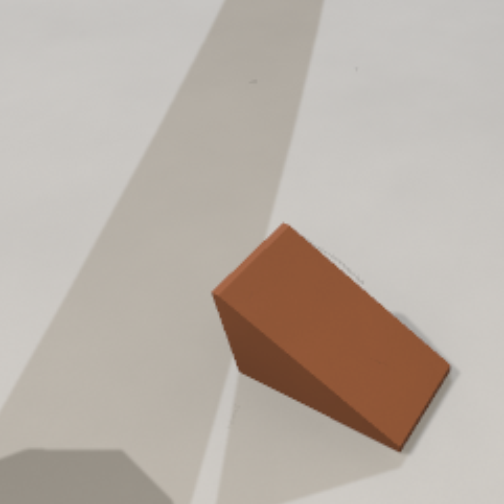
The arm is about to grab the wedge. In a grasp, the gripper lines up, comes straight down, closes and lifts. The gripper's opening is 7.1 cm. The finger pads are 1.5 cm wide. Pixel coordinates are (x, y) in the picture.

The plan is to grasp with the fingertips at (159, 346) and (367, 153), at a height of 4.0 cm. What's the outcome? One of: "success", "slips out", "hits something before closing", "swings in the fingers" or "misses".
misses
